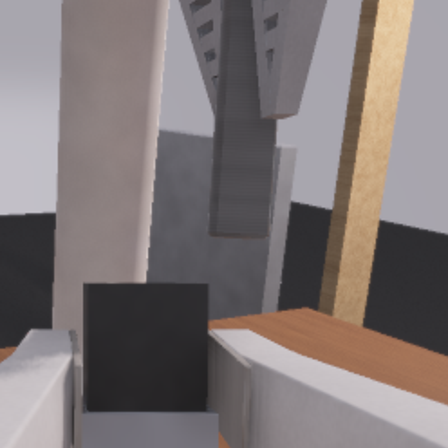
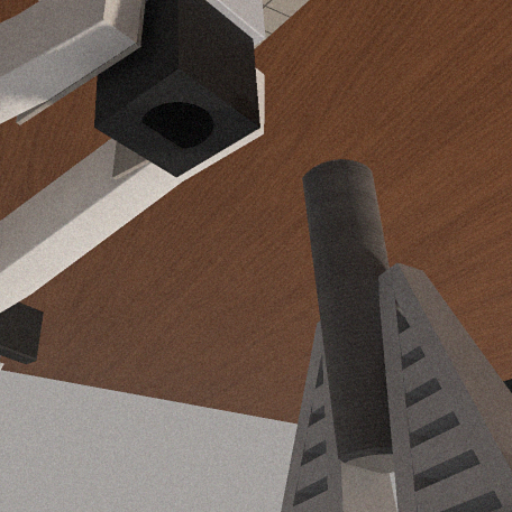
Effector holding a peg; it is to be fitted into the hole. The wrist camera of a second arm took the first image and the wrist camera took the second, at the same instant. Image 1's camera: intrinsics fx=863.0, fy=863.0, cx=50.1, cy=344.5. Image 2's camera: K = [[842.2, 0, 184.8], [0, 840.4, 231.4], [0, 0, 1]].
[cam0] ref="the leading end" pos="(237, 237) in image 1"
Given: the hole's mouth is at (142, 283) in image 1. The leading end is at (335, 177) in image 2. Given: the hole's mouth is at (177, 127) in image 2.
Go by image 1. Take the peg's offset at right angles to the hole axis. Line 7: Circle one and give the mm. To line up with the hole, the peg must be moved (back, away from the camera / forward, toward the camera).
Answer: Forward, toward the camera, 18.3 mm
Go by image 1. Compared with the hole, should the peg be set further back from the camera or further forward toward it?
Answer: Further forward
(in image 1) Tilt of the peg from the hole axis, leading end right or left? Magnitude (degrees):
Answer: 3° left
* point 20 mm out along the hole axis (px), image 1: (143, 157)
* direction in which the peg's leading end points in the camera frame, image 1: [-0.05, 0.99, 0.10]
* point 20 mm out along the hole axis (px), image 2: (178, 235)
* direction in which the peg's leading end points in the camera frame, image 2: [-0.04, -0.86, 0.51]
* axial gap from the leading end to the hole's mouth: 7.9 mm
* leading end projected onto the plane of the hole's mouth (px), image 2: (330, 137)
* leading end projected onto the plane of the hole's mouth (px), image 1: (236, 282)
